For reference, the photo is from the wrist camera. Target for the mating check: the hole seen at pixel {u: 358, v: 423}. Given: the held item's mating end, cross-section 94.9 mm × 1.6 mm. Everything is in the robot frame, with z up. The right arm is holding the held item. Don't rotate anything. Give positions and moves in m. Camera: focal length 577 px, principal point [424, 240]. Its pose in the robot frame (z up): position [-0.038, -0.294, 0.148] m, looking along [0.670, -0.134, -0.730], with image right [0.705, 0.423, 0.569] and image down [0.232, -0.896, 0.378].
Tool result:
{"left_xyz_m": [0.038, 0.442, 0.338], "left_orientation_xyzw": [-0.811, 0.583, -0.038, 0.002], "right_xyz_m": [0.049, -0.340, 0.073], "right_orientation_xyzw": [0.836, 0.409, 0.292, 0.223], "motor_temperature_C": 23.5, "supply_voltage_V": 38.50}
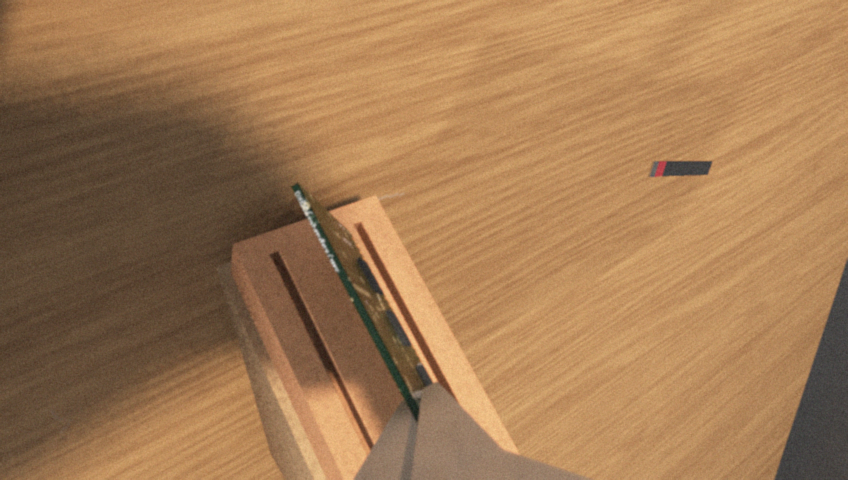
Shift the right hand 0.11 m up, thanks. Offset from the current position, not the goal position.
[0.000, 0.000, 0.110]
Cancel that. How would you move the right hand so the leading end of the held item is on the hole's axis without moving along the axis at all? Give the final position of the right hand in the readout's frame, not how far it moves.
[0.032, -0.350, 0.071]
